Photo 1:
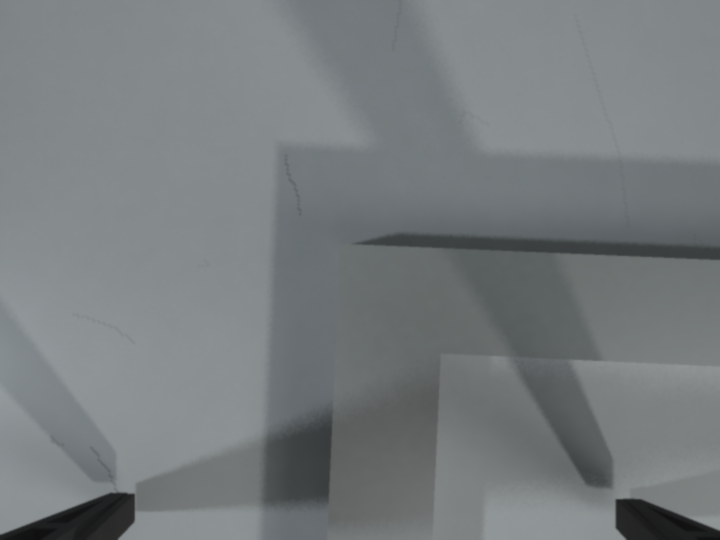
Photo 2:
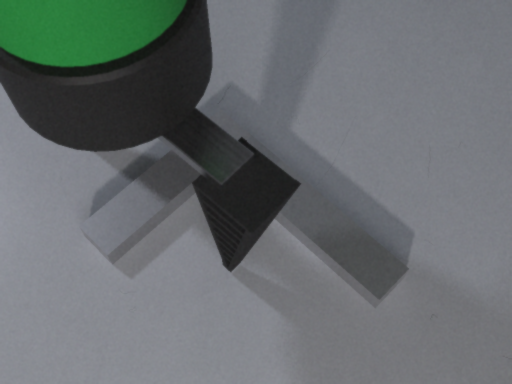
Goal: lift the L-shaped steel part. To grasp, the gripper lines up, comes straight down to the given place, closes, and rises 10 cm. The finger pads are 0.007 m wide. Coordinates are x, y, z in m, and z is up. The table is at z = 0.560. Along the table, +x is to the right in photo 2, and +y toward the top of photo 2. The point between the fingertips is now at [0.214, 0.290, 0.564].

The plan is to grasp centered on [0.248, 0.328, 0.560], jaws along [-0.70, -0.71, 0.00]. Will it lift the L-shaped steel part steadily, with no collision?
No.
